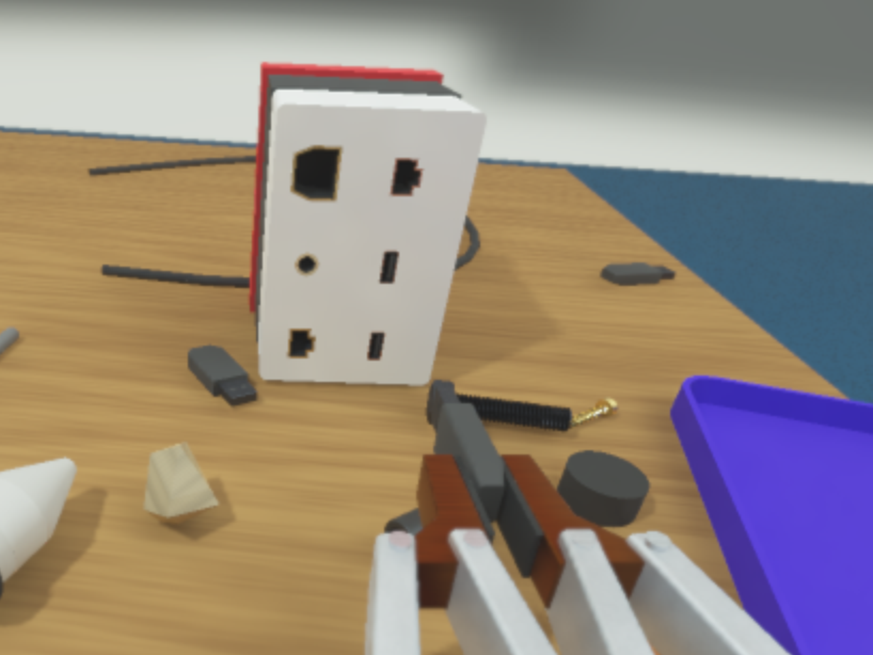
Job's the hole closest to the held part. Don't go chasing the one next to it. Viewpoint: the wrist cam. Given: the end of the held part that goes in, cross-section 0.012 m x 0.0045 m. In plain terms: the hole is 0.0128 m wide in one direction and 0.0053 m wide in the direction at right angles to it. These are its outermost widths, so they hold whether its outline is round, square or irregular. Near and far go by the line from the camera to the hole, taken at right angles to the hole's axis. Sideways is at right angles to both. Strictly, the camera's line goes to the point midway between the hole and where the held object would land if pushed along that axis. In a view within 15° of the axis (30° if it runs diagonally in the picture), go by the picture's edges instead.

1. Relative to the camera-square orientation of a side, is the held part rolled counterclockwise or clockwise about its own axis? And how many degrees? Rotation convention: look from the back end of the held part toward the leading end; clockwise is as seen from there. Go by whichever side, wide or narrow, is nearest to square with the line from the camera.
28.9 degrees clockwise
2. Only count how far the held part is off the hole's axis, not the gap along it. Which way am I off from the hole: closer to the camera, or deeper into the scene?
Deeper into the scene.
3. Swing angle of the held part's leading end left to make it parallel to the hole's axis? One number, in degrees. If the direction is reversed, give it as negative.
0.0
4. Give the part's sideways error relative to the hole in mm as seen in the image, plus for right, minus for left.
-4.2 mm
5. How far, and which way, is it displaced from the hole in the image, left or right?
4.2 mm left
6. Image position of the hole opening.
(389, 267)
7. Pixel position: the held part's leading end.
(440, 404)
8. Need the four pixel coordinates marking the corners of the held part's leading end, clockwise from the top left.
(436, 386), (452, 386), (445, 421), (429, 421)
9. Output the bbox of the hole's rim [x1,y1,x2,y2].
[379, 251, 398, 283]
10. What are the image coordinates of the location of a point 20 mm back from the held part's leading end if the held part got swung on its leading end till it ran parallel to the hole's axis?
(460, 445)
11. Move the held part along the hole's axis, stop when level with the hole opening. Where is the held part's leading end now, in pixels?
(386, 288)
